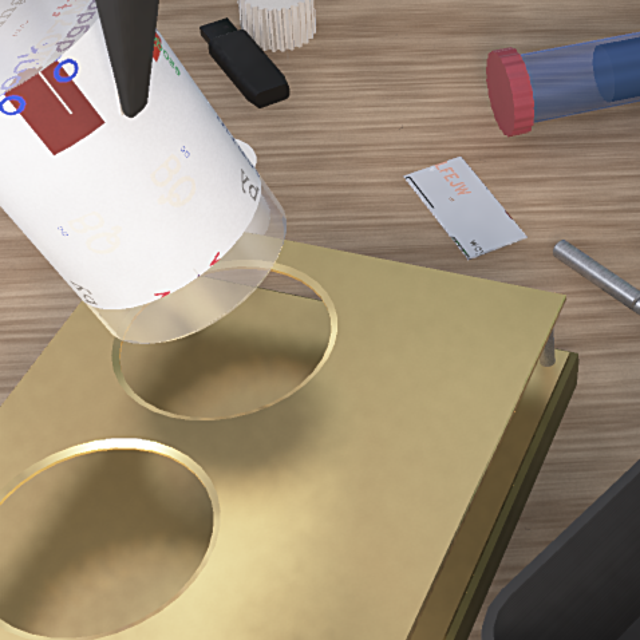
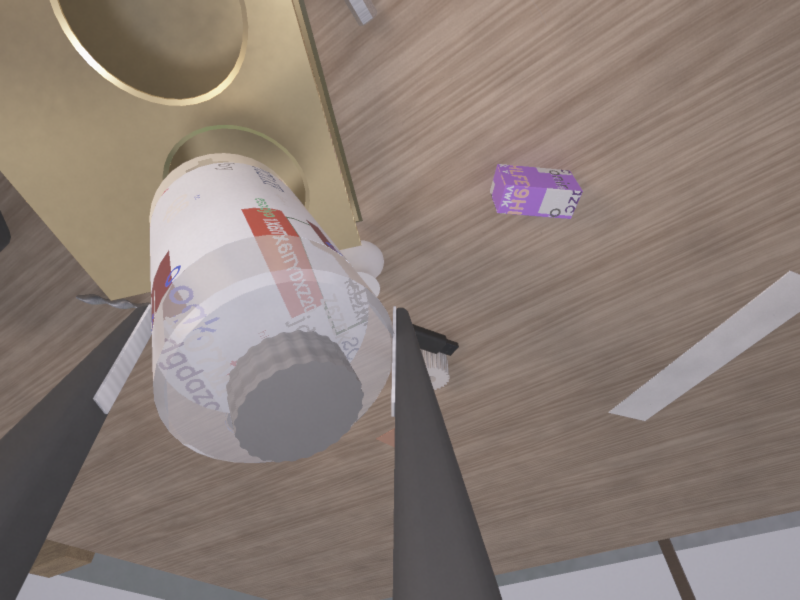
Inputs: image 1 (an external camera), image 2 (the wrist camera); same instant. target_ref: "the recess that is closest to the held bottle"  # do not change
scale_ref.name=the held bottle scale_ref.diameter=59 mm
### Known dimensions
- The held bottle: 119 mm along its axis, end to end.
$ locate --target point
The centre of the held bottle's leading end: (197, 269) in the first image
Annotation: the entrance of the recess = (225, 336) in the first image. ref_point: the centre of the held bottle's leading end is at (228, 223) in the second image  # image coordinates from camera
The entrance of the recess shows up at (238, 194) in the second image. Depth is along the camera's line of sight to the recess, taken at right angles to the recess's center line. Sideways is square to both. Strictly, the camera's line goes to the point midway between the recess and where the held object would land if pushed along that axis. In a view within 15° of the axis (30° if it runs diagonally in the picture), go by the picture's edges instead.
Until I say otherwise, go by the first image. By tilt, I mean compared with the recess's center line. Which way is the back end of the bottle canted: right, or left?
It's canted left.
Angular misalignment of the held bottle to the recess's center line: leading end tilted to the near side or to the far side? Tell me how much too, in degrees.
8 degrees to the near side
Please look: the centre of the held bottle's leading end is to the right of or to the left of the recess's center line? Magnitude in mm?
2 mm left
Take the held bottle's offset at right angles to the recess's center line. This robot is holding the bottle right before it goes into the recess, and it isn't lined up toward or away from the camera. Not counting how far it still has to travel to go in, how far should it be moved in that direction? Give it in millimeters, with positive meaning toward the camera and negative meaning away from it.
-2 mm
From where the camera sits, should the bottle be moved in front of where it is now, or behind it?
behind
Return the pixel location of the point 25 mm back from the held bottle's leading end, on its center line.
(148, 206)
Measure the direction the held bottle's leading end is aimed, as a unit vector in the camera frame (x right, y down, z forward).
[0.38, 0.66, 0.65]
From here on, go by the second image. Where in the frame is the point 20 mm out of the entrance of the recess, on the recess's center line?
(233, 217)
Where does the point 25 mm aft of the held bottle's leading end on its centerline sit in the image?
(237, 246)
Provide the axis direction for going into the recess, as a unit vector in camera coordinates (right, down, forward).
[-0.12, -0.68, 0.73]
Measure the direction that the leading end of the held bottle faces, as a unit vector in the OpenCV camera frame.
[-0.42, -0.50, 0.76]
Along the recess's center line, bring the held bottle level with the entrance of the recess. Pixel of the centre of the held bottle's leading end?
(237, 188)
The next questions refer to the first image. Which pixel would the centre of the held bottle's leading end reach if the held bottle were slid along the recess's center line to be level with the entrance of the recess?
(218, 342)
